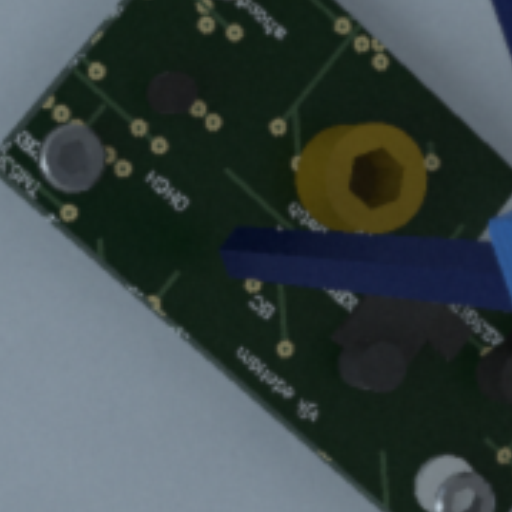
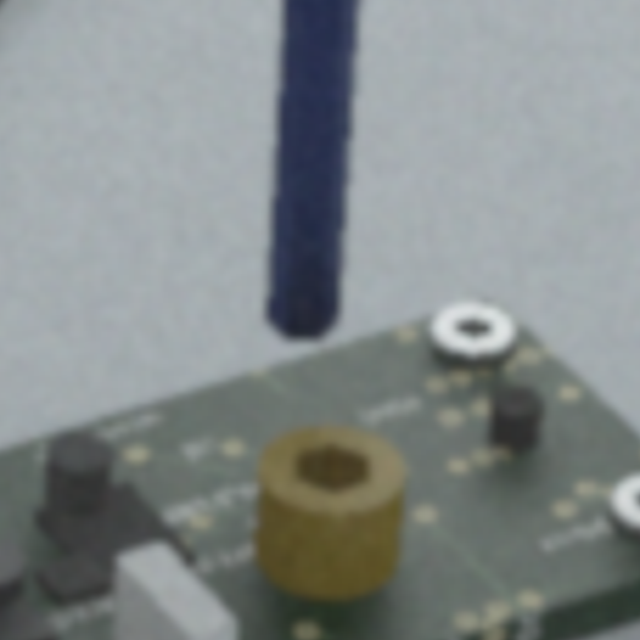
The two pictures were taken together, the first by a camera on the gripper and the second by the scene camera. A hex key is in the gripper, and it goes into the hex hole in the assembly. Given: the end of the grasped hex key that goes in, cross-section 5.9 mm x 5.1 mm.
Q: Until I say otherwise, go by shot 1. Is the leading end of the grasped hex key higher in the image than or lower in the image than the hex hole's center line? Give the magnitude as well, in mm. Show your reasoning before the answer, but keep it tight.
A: Leading end at (245, 253), hex hole at (376, 178)
Gap along the axis ≈ 1.6 mm
Pushed straight in, it lands at (239, 252)
Its miss has a component of 80.7 px down in the image
Scale that way ≈ 9.98 px/mm
Offset = 80.7 / 9.98 = 8.1 mm
Answer: 8.1 mm lower
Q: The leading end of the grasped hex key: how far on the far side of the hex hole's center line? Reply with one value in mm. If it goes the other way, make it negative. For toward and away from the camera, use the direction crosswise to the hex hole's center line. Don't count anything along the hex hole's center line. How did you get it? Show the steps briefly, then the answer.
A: Shot 1: leading end at (245, 253), hex hole at (376, 178)
Shot 2: leading end at (302, 325), hex hole at (331, 468)
Let g be the gap along the axis, d the offset away from shot 1's camera, and s the offset downward in shot 1
s ≈ 8.1 mm
In shot 1 it looks -12.8 mm out along the axis: 0.39 g + 0.92 d - 0.04 s = -12.8
In shot 2 it looks 10.8 mm out along the axis: 0.81 g - 0.56 d + 0.19 s = 10.8
Solving: g = 1.6 mm, d = -14.2 mm
Answer: -14.2
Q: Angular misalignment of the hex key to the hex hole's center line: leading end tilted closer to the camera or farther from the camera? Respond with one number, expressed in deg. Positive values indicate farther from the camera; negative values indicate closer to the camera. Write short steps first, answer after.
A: Leading end at (245, 253)
50 mm back along its center line: (464, 273)
If it were straight, that would be at (464, 273)
The difference has a component of 0.7 px closer to the camera
At about 11.57 px/mm, that's 0.7 / 11.57 = 0.1 mm
Its tail end leans asin(0.1 / 50) = 0° that way
Answer: 0
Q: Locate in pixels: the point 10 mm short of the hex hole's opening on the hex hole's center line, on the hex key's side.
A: (417, 178)
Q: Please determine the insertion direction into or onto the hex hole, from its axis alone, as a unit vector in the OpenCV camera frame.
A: [-0.33, 0.00, 0.94]
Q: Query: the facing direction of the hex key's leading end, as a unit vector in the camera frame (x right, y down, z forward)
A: [-0.33, 0.00, 0.94]
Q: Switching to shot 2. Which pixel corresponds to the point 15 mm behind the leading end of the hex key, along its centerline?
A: (311, 162)
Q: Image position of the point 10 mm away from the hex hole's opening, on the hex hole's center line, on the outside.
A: (338, 359)
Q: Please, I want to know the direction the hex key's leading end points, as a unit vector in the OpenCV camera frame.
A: [0.03, 0.79, 0.61]
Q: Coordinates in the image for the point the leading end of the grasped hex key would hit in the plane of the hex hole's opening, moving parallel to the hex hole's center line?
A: (301, 342)
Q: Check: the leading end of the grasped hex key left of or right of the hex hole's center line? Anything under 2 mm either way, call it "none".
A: left
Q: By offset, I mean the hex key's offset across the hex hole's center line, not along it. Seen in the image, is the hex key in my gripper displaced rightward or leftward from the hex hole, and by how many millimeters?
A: Leftward, 2.9 mm
